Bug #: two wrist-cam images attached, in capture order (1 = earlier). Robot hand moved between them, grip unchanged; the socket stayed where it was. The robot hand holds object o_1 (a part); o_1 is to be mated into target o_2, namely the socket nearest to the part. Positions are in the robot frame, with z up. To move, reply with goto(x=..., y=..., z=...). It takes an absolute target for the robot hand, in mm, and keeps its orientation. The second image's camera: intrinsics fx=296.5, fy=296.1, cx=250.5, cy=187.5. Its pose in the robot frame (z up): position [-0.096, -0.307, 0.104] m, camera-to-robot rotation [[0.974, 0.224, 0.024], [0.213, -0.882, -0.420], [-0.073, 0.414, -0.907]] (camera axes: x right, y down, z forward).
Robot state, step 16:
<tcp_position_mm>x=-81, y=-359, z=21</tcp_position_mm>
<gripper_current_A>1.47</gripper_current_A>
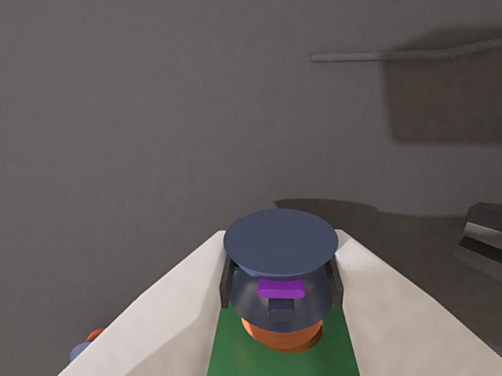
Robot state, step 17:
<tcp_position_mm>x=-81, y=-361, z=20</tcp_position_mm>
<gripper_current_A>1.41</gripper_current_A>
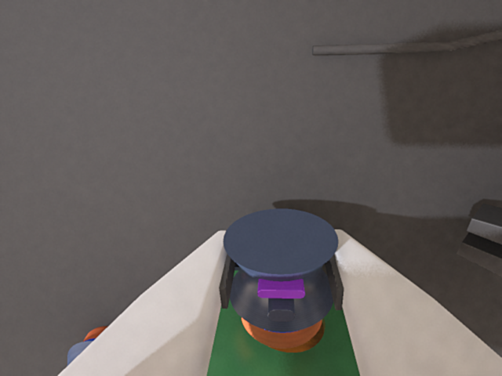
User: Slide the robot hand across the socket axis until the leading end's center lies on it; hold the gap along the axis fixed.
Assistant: goto(x=-79, y=-361, z=17)
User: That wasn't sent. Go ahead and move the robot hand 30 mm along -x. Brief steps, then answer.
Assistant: Now at x=-81, y=-361, z=20
Move by x=-30, y=0, z=0
x: -81 - 30 = -111
y: -361 + 0 = -361
z: 20 + 0 = 20
So: goto(x=-111, y=-361, z=20)
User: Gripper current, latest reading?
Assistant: 1.41 A
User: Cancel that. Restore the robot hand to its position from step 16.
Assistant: goto(x=-81, y=-359, z=21)
